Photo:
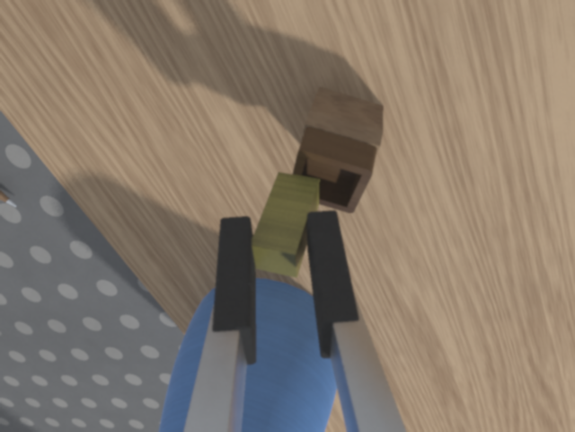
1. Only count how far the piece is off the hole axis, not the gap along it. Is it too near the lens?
No

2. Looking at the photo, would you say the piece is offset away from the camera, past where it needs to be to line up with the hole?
Yes

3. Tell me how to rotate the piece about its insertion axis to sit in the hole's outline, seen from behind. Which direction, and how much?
Clockwise, 12 degrees

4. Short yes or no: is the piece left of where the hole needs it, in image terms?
Yes

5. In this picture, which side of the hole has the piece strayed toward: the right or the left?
It has strayed toward the left.
